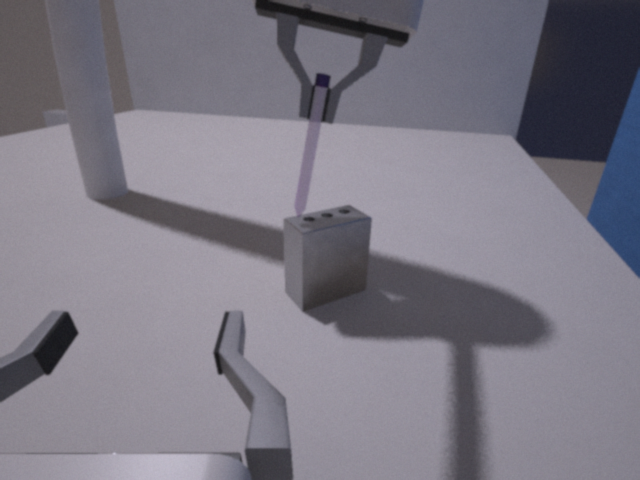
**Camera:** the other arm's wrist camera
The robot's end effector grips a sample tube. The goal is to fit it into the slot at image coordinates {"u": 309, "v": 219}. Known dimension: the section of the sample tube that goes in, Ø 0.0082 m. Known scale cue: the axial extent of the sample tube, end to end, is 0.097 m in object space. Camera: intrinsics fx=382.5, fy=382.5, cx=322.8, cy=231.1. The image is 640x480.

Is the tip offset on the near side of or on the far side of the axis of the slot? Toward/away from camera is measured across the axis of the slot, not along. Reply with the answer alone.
near side

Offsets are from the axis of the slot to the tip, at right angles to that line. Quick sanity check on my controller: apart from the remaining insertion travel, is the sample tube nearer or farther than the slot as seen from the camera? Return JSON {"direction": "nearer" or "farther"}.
{"direction": "nearer"}

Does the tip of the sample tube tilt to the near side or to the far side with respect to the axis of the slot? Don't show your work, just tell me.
near side

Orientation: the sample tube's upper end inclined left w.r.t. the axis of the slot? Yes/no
no

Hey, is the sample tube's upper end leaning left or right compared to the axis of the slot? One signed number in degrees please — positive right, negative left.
+10.0
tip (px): [298, 216]
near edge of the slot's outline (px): [309, 221]
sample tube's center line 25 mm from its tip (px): [304, 182]
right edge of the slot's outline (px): [315, 219]
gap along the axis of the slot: 6 mm
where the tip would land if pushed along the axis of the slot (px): [298, 224]
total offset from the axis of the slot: 12 mm
